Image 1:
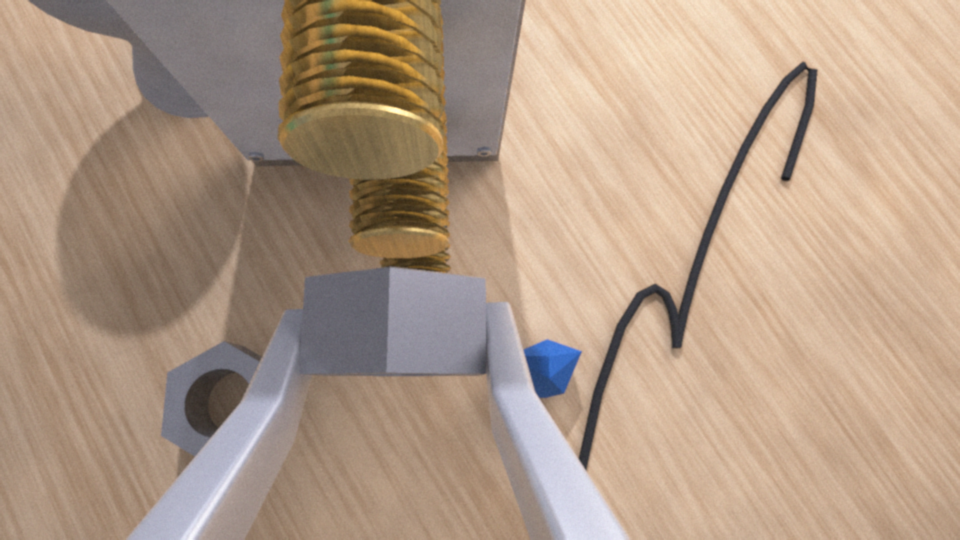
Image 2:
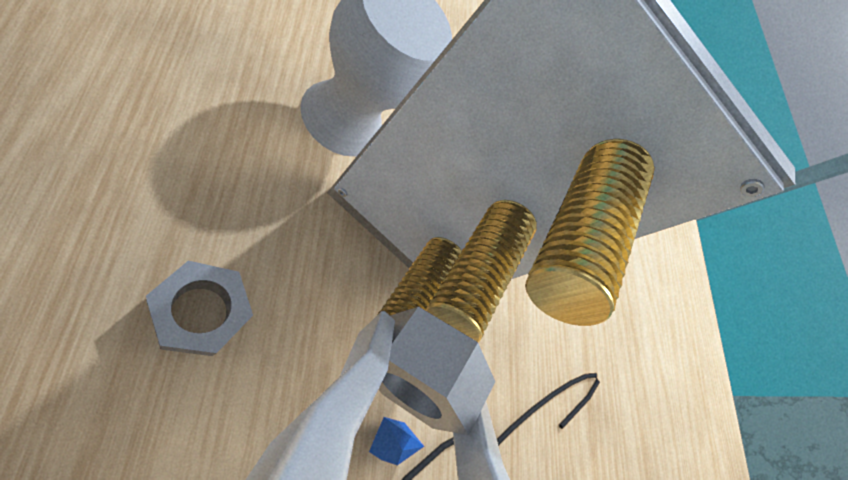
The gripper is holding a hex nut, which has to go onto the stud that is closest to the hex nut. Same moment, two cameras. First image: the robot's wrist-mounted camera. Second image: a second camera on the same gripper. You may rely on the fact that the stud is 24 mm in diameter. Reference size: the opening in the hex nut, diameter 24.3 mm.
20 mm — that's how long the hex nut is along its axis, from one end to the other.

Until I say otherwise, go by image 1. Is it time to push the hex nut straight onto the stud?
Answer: Not yet. Tilt the hex nut's tail end 2° right, pivoting on its leading end. Then guide it straight on.

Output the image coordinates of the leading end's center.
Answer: x=400, y=285

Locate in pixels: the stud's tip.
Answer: x=399, y=247

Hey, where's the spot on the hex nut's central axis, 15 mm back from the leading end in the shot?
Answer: x=399, y=350

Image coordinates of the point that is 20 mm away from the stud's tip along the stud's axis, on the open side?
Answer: x=400, y=331

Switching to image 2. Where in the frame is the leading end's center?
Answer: x=440, y=346

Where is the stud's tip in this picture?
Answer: x=452, y=326

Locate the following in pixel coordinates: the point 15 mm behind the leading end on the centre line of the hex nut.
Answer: x=418, y=382

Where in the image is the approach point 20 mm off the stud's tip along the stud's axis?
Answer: x=426, y=372

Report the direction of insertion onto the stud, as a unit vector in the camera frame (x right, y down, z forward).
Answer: [0.48, -0.68, 0.56]

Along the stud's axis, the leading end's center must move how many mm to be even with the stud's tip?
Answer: 9.3 mm

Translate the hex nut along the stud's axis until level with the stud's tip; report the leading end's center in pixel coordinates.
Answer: x=452, y=326

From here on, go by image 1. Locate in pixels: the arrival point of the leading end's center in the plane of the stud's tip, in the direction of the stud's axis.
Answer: x=400, y=247
